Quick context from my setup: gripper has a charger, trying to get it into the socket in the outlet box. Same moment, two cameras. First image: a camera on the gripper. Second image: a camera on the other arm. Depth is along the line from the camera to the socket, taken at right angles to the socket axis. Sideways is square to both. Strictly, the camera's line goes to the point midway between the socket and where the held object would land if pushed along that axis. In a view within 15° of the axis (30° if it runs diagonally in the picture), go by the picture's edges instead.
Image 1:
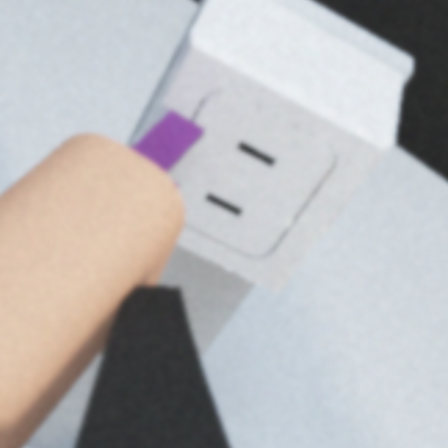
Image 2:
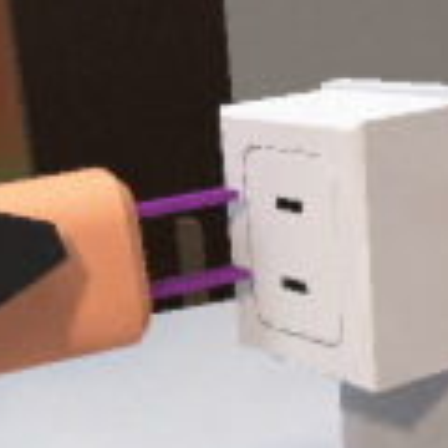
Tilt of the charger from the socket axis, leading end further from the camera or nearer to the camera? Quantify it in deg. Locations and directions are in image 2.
nearer, 12°
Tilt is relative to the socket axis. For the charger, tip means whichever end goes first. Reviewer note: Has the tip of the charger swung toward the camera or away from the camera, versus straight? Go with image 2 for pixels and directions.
The tip has swung 12° toward the camera.
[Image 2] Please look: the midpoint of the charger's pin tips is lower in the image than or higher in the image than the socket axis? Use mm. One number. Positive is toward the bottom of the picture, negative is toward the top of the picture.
-3.9
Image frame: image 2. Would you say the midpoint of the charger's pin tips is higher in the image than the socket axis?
yes
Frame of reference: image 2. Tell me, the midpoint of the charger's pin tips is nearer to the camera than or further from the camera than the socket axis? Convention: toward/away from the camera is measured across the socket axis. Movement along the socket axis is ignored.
further
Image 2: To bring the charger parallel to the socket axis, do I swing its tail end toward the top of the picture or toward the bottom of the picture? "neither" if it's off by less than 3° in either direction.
neither
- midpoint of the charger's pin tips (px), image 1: [175, 149]
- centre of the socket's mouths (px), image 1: [239, 180]
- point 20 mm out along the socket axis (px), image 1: [212, 259]
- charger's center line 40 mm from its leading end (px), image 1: [30, 299]
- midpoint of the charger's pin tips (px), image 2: [238, 232]
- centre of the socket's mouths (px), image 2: [291, 245]
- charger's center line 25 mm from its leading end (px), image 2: [90, 261]
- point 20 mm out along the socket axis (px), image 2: [183, 271]
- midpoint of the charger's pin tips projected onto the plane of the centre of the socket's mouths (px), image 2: [248, 230]
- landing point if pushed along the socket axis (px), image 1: [178, 143]
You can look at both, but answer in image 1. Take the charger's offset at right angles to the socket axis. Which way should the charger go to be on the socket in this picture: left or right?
right
